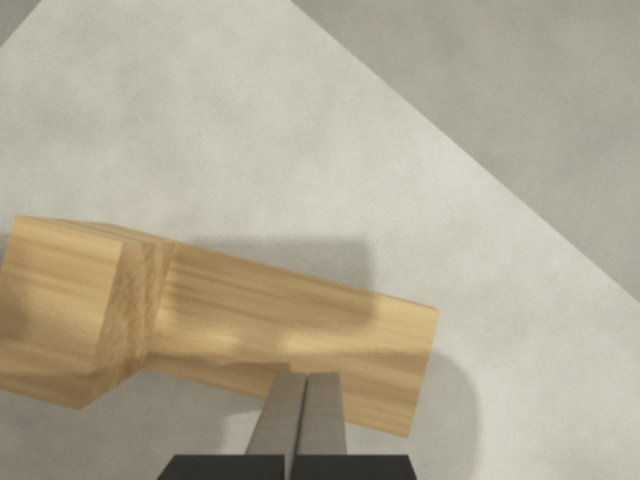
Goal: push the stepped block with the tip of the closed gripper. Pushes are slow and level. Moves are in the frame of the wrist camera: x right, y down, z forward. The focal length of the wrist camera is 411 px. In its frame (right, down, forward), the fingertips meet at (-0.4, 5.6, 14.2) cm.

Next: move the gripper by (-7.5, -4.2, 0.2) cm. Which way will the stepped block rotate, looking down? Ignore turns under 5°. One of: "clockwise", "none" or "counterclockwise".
none

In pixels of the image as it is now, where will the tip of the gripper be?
(94, 279)

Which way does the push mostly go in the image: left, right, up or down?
left

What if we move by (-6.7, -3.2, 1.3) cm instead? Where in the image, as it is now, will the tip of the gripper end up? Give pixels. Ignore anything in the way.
(131, 303)

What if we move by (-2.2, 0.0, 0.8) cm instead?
(247, 393)
